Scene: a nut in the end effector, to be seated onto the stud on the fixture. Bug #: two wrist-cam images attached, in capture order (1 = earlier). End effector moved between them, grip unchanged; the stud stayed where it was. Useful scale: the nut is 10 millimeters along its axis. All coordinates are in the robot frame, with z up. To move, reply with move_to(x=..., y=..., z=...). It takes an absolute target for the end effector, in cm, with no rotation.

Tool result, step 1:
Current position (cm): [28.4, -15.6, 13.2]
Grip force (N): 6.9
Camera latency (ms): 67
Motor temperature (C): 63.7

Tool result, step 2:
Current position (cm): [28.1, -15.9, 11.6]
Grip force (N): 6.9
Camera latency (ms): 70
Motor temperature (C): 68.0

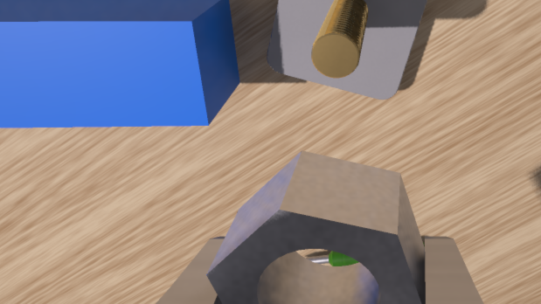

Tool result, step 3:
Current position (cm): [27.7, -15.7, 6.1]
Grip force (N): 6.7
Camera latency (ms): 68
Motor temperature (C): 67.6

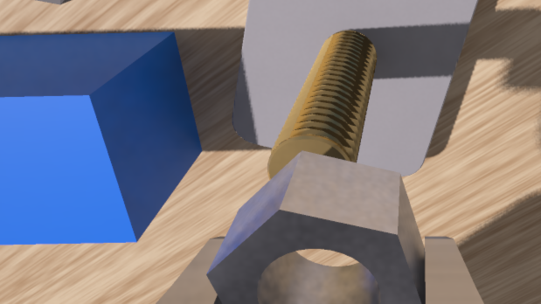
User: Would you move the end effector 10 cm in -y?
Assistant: move_to(x=27.7, y=-25.7, z=6.1)
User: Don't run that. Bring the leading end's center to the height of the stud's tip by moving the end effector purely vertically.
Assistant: move_to(x=27.7, y=-15.7, z=5.2)
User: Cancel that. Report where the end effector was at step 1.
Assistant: [28.4, -15.6, 13.2]
